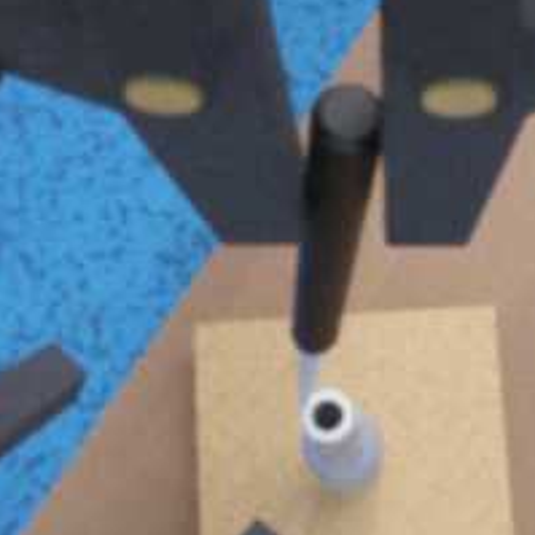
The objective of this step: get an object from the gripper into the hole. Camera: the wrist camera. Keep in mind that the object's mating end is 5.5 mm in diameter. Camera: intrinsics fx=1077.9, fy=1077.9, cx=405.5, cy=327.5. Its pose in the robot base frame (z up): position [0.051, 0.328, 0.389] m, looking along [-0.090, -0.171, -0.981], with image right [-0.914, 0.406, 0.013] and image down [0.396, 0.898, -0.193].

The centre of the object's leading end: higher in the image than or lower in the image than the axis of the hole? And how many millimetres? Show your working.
Tip at (301, 413), hole at (327, 415)
Gap along the axis ≈ 0.2 mm
Pushed straight in, it lands at (301, 413)
Its miss has a component of 1.6 px toward the top of the picture
Scale that way ≈ 5.22 px/mm
Offset = 1.6 / 5.22 = 0.3 mm
Final answer: higher, 0.3 mm

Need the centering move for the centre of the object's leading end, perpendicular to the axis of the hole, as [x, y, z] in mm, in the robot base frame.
[-4.4, 2.3, 0.0]

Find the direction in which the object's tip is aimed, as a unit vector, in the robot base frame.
[0.15, 0.06, -0.99]

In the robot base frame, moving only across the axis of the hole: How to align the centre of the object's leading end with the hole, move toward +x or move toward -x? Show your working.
Move to the right ≈ 4.9 mm, along [-0.91, 0.41, 0.00]
Move toward the bottom of the picture ≈ 0.3 mm, along [0.41, 0.91, 0.00]
x: 4.9 × -0.91 + 0.3 × 0.41 = -4.3 mm
Final answer: -x

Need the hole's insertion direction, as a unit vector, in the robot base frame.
[0.00, 0.00, -1.00]

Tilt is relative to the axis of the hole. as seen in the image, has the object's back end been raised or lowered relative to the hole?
it's been raised.

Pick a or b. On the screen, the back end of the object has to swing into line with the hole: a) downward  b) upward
a

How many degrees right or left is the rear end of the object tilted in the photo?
7° right.

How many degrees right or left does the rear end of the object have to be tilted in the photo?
7° left.

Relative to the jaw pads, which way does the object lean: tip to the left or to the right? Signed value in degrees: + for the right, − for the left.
-7

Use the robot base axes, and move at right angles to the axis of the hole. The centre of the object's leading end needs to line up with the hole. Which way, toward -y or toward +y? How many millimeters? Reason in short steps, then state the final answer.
Move to the right ≈ 4.9 mm, along [-0.91, 0.41, 0.00]
Move toward the bottom of the picture ≈ 0.3 mm, along [0.41, 0.91, 0.00]
y: 4.9 × 0.41 + 0.3 × 0.91 = 2.3 mm
Final answer: +y, 2.3 mm

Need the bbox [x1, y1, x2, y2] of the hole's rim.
[310, 398, 344, 432]

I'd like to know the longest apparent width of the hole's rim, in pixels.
34 px

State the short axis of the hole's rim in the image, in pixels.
34 px

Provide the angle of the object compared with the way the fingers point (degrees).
9°

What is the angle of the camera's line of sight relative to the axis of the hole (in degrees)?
7°

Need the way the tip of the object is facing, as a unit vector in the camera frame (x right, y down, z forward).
[-0.13, 0.31, 0.94]

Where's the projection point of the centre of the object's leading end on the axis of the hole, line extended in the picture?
(327, 415)

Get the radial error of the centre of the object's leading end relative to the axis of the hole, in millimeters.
4.9 mm
